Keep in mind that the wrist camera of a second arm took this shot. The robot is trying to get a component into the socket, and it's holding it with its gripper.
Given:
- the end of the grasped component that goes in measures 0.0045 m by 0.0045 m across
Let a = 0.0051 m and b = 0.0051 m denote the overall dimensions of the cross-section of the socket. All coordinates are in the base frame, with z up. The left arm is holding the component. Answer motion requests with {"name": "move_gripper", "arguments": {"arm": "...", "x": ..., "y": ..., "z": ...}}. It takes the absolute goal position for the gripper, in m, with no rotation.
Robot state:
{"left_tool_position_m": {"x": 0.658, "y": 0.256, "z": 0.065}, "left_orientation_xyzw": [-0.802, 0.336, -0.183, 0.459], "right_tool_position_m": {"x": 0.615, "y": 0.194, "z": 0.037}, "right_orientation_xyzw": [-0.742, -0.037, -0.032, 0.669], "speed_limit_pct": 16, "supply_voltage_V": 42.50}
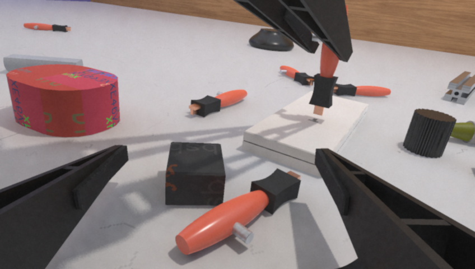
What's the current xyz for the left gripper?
{"x": 0.658, "y": 0.256, "z": 0.065}
